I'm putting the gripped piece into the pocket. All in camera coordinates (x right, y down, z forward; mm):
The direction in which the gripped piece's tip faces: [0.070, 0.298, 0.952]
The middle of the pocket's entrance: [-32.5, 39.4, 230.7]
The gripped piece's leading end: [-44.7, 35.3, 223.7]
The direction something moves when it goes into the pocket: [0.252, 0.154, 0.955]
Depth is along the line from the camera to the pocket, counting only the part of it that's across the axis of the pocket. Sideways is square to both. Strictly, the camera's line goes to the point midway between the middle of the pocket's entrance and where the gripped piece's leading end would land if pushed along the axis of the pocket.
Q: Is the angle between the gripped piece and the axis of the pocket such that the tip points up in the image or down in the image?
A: Down
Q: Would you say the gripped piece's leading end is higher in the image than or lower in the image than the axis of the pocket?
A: Higher
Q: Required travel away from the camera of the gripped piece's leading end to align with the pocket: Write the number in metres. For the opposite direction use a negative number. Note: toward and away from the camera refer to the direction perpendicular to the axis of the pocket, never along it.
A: -0.010
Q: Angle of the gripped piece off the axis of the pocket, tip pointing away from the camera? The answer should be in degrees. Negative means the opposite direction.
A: 10.6
